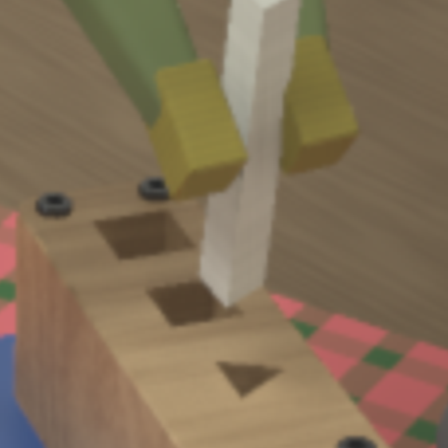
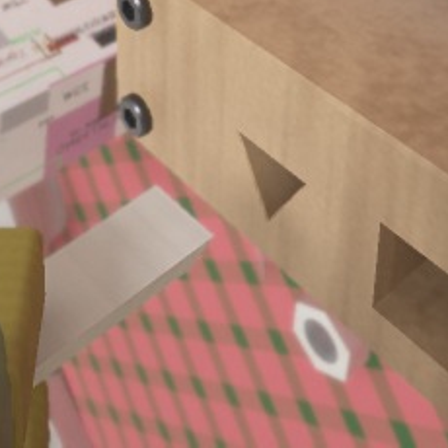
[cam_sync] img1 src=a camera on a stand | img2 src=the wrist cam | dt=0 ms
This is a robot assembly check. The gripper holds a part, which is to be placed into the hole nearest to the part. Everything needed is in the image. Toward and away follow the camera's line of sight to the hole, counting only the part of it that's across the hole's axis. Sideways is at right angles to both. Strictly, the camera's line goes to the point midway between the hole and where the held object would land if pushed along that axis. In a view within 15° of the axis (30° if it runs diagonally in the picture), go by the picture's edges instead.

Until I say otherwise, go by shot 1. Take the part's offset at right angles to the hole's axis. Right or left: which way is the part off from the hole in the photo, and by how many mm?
Left, 3.1 mm
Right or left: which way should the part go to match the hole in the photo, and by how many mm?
Right, 3.1 mm
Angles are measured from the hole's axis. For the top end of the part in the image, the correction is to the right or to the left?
left
